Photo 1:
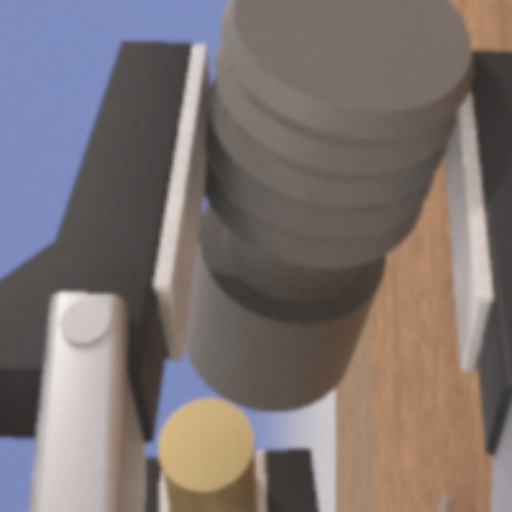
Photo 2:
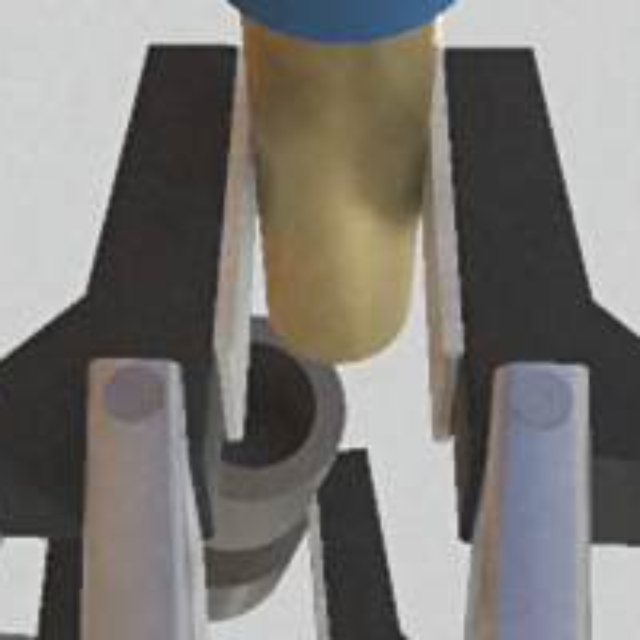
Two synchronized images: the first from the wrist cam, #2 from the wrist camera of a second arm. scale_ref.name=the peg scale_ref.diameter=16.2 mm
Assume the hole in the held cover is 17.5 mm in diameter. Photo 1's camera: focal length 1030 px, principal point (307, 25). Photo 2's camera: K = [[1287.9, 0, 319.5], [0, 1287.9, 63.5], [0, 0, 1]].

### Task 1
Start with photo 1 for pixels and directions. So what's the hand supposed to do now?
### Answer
Swing the held cover's tail end 10° left, pivoting on its leading end. Move the held cover 11.4 mm left. Then slide it straight on.
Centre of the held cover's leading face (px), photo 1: (268, 332)
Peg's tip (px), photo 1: (206, 443)
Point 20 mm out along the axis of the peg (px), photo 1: (198, 384)
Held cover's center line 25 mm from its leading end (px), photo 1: (297, 229)
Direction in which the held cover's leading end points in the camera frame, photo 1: [-0.18, 0.74, 0.65]
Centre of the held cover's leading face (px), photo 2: (252, 403)
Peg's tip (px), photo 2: (338, 296)
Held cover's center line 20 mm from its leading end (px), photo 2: (234, 453)
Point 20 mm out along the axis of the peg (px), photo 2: (337, 369)
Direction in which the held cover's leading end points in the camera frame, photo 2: [0.17, -0.58, -0.80]
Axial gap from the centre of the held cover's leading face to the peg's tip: 32.7 mm
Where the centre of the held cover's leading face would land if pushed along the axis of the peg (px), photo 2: (237, 289)
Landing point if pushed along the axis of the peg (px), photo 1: (272, 435)
